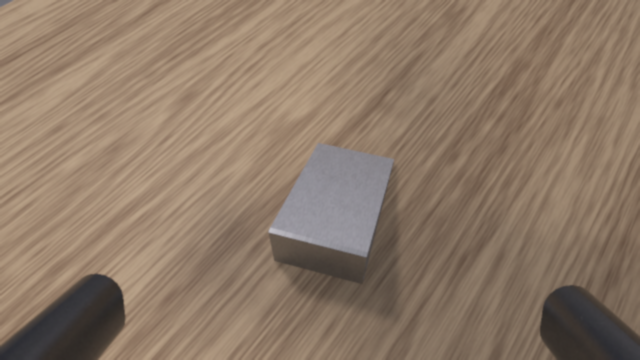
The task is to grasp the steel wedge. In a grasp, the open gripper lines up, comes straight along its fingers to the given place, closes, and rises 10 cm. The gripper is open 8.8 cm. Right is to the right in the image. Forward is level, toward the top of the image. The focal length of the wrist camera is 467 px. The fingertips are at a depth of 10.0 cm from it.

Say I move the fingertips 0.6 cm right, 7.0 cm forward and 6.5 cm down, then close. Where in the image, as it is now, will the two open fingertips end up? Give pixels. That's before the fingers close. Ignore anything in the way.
[235, 201] and [447, 205]

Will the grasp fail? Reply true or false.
false

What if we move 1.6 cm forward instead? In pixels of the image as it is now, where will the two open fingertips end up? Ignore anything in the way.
[143, 239] and [519, 247]

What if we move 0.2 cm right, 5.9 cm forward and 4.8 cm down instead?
[215, 202] and [452, 207]

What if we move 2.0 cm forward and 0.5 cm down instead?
[153, 236] and [508, 243]

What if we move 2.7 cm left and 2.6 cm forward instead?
[44, 205] and [398, 212]

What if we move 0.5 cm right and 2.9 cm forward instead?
[174, 192] and [524, 199]

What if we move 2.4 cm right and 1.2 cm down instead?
[245, 323] and [623, 333]
